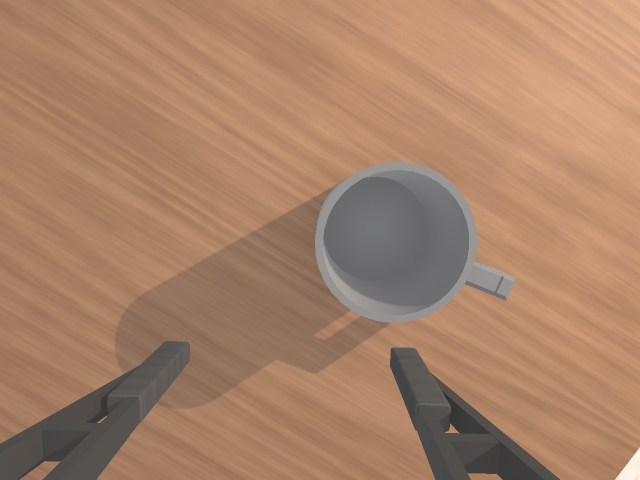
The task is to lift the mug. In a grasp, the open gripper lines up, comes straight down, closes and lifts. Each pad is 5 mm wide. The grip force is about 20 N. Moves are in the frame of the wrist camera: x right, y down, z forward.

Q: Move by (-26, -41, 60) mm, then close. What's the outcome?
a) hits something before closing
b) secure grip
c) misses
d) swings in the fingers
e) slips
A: a

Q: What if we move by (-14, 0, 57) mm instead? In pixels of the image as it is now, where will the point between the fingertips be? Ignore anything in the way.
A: (270, 322)

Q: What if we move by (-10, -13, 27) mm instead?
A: (271, 306)

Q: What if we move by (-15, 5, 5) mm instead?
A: (250, 363)

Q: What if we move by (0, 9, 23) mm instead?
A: (294, 360)
